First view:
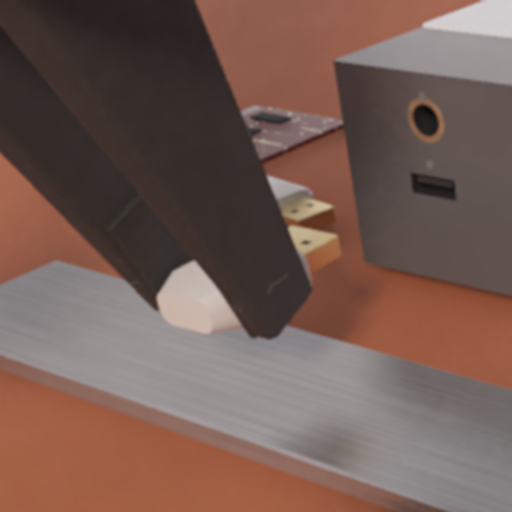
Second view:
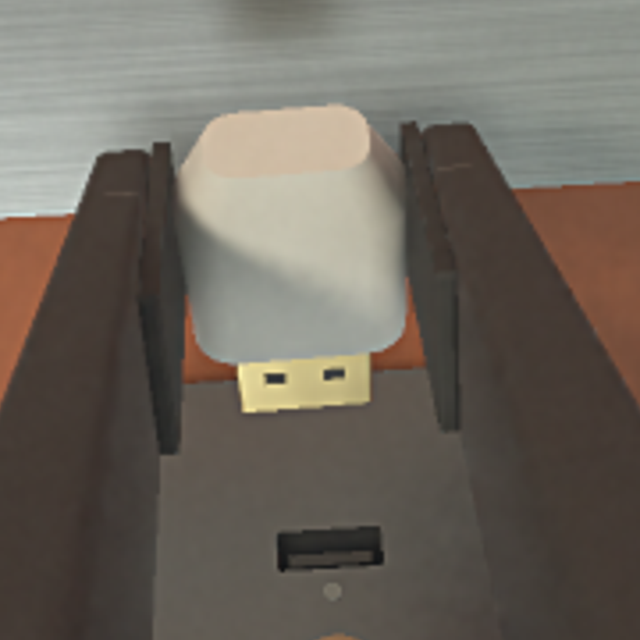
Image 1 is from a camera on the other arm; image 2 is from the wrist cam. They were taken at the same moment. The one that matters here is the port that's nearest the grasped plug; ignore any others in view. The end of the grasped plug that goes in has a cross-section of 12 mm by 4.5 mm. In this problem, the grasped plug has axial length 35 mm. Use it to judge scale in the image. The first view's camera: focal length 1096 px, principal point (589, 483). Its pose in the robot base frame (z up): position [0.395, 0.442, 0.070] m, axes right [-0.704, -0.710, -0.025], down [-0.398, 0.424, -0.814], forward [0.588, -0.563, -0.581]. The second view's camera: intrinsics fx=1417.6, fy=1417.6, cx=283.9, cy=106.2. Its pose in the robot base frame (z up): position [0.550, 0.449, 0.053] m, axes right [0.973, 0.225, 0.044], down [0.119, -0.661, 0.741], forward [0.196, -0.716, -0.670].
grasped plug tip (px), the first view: (317, 240)
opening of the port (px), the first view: (433, 186)
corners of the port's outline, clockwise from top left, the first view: (410, 172), (454, 180), (456, 201), (412, 192)
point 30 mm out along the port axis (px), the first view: (348, 233)
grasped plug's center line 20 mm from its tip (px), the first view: (246, 279)
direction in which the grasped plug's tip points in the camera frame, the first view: [0.49, -0.52, 0.70]
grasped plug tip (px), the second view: (305, 387)
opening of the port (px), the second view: (329, 548)
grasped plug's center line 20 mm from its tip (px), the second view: (295, 262)
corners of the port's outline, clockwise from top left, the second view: (275, 532), (380, 525), (384, 565), (277, 572)
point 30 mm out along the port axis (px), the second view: (320, 418)
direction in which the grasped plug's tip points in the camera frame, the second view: [0.05, 0.67, 0.74]
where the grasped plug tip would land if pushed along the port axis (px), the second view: (320, 572)
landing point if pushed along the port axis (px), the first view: (436, 175)
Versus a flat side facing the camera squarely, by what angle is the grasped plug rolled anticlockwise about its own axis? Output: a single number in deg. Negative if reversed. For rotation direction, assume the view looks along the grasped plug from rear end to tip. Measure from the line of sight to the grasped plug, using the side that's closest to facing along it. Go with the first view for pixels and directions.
-28.9
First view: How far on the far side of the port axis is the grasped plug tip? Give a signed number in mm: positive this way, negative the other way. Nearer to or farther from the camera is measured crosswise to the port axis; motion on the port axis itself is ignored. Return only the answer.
-2.4
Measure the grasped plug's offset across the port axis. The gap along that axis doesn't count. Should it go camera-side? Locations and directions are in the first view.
No.
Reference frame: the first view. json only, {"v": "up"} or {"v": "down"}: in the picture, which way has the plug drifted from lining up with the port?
{"v": "up"}
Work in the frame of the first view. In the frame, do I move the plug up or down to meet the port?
down
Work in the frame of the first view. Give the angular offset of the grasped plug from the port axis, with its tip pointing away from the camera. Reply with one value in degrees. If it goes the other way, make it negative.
0.0
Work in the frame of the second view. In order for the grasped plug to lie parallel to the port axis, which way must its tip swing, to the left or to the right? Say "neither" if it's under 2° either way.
neither
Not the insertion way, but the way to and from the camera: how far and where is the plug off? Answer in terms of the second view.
2.7 mm too close to the camera
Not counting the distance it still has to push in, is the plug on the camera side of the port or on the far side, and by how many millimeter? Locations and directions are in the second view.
On the camera side, 2.7 mm.
